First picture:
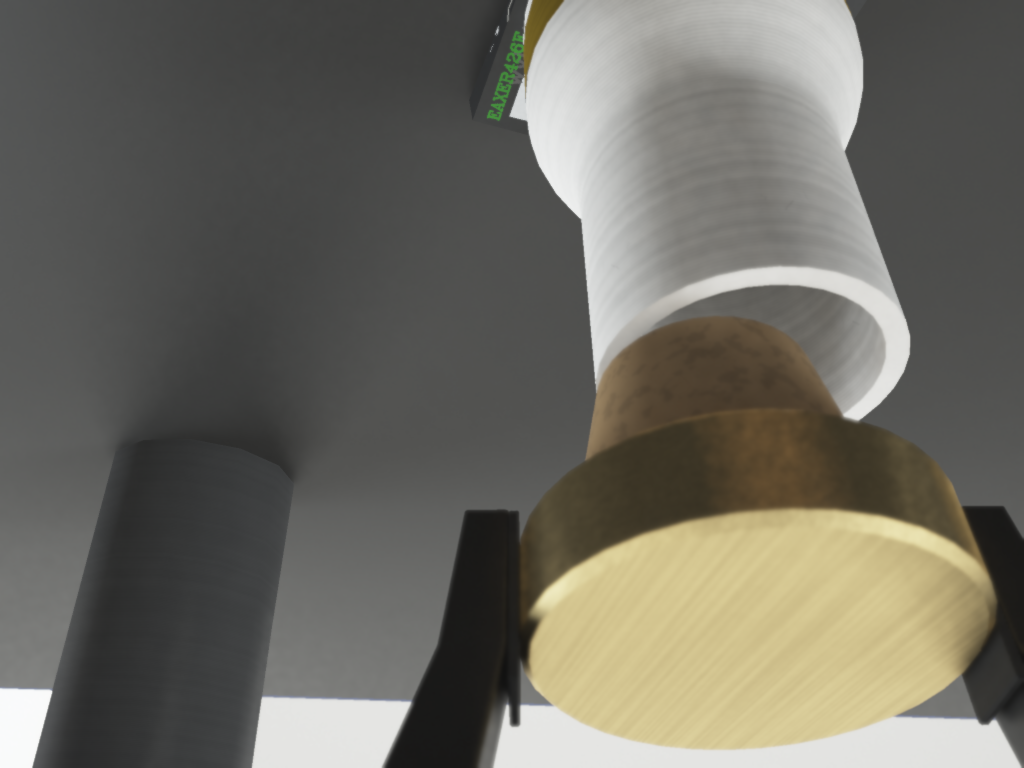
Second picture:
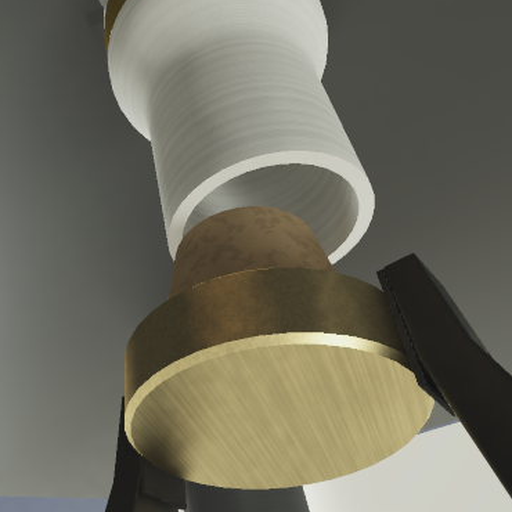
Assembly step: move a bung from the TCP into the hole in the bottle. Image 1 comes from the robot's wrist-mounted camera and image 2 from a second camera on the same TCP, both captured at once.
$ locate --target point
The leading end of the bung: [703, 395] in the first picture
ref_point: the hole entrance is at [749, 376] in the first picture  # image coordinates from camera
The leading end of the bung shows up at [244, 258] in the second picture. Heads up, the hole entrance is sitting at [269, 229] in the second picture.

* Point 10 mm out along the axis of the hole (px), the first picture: [763, 441]
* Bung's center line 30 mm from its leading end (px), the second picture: [270, 398]
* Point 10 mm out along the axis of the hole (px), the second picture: [282, 271]
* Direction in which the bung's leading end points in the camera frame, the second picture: [0.00, -0.72, 0.70]
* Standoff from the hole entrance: 3.2 mm
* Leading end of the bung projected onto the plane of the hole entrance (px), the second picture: [241, 245]
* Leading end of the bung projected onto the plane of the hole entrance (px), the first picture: [699, 375]
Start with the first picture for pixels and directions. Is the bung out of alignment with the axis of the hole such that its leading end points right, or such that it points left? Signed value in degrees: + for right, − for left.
-1
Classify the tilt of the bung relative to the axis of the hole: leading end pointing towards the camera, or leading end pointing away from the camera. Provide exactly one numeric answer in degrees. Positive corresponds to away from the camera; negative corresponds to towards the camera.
6
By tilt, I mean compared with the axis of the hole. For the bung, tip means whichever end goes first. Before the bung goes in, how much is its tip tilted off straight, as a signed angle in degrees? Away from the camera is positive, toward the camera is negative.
+6°
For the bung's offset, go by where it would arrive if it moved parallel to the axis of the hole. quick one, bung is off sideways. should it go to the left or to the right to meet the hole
to the right
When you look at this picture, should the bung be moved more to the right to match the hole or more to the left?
right
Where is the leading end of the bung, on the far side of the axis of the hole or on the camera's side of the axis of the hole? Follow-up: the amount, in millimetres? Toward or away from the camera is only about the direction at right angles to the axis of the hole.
Camera's side, 2.0 mm
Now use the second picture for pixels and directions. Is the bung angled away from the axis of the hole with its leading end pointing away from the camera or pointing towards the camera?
Away
